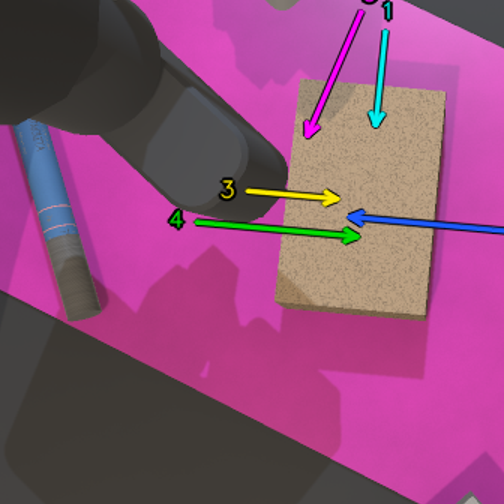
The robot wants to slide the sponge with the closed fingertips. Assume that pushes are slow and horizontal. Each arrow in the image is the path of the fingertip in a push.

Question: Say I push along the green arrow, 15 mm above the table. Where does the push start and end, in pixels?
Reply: From (196, 222) to (357, 236)

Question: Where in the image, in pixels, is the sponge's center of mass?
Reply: (364, 201)

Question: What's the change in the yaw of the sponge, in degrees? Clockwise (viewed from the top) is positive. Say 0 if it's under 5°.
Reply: -35
